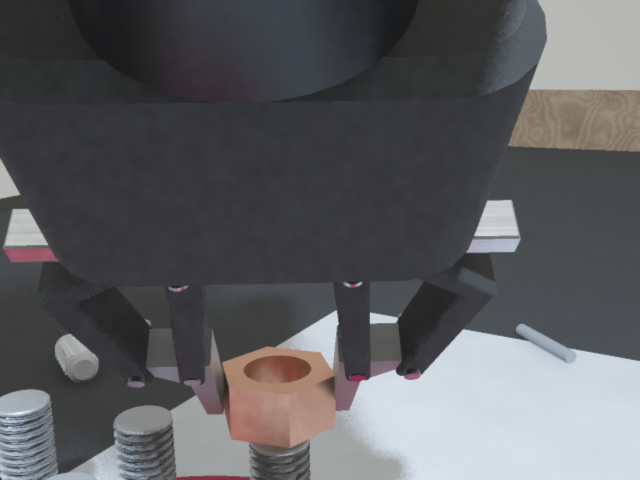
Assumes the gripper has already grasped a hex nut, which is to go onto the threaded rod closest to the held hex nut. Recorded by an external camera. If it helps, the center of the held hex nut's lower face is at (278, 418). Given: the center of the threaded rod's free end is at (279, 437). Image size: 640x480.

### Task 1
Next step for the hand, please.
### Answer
It's lined up and straight, so push it straight on.
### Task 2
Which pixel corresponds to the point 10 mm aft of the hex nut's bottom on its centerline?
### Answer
(277, 389)
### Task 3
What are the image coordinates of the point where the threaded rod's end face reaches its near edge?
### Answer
(279, 452)
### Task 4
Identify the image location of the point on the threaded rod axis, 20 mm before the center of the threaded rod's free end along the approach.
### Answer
(277, 378)
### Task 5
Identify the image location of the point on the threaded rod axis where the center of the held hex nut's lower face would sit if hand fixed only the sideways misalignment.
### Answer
(278, 418)
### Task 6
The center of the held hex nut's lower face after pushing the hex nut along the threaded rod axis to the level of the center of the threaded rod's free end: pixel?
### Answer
(279, 437)
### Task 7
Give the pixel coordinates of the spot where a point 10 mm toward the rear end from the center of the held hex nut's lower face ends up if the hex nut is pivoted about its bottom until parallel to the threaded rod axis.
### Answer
(277, 389)
